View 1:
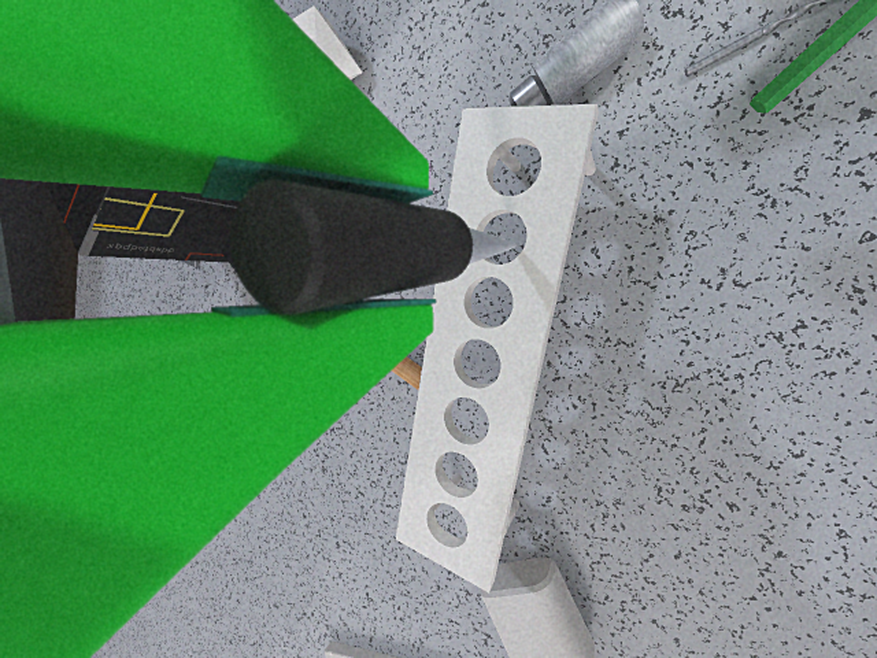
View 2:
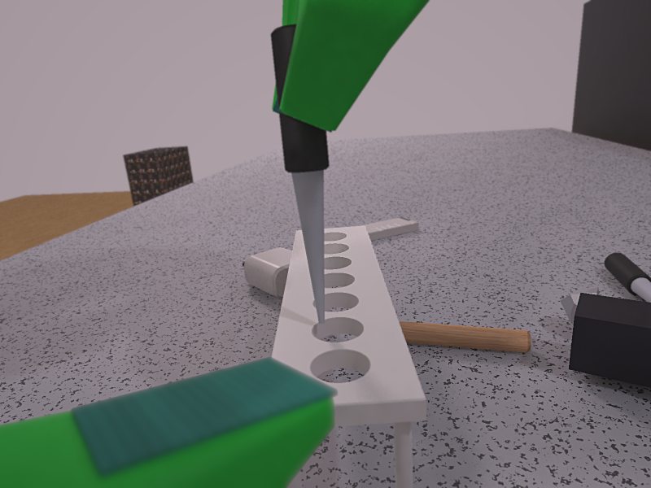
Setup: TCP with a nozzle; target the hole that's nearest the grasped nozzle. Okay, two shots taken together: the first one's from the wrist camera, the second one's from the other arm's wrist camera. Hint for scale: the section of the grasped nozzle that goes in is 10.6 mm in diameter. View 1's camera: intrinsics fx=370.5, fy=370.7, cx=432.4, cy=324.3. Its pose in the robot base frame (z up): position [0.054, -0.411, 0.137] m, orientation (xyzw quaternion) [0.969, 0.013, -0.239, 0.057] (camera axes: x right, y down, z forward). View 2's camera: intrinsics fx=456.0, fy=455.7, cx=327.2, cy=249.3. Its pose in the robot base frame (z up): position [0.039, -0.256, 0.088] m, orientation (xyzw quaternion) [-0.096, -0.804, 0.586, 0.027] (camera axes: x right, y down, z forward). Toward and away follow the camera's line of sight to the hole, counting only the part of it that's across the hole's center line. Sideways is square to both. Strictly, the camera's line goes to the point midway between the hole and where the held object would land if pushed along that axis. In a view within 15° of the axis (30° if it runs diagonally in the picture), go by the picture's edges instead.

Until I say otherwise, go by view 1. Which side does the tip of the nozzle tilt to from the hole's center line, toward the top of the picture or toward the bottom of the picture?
Up
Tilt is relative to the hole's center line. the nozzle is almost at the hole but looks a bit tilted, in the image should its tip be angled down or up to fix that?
its tip should be angled down.
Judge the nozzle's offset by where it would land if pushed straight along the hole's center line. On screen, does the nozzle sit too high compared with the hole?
No
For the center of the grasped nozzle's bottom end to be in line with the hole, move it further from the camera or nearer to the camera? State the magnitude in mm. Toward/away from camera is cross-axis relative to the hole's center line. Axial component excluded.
5.7 mm further
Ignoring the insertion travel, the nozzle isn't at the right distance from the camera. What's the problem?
It's too close to the camera.
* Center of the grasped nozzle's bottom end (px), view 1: [512, 245]
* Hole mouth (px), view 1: [499, 237]
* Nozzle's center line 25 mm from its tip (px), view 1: [487, 245]
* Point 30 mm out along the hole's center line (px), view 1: [466, 225]
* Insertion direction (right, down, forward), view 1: [0.46, -0.10, 0.88]
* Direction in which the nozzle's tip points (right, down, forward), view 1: [0.46, -0.19, 0.87]
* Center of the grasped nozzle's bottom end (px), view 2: [321, 322]
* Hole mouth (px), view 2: [337, 329]
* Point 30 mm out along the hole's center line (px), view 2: [331, 247]
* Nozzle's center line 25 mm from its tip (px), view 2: [315, 253]
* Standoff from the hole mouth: 1.8 mm
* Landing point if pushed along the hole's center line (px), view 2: [322, 327]
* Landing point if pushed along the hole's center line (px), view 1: [514, 245]
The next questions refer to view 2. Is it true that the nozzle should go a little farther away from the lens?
No
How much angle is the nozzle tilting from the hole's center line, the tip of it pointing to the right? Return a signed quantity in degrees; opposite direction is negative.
+1
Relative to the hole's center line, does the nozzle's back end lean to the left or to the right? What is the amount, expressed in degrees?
1° left
